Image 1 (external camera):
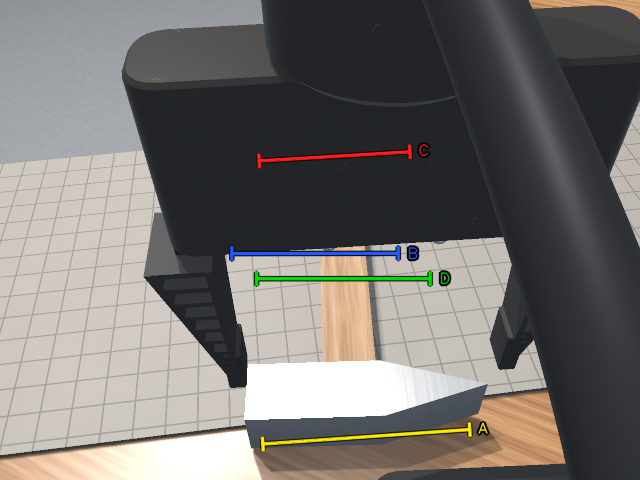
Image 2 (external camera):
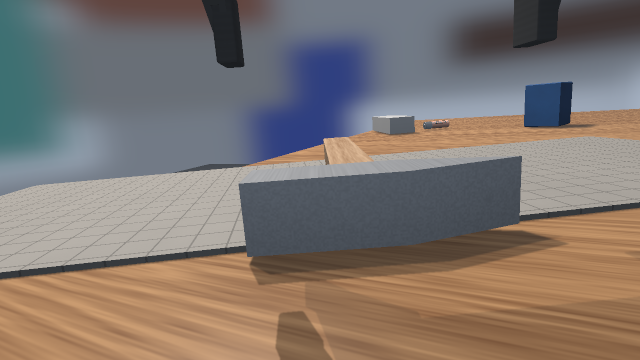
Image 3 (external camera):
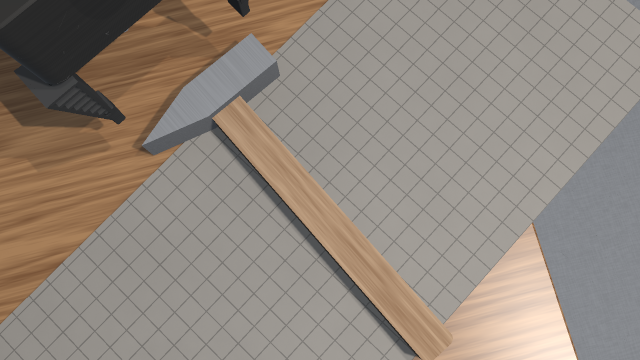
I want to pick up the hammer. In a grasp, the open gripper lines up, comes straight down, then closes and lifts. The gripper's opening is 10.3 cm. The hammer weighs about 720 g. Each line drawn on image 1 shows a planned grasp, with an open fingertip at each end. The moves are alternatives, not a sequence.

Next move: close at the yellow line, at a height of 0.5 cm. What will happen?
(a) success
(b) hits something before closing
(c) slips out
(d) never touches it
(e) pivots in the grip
b

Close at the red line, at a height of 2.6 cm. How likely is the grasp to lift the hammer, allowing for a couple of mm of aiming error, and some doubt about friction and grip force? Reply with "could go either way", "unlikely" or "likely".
unlikely
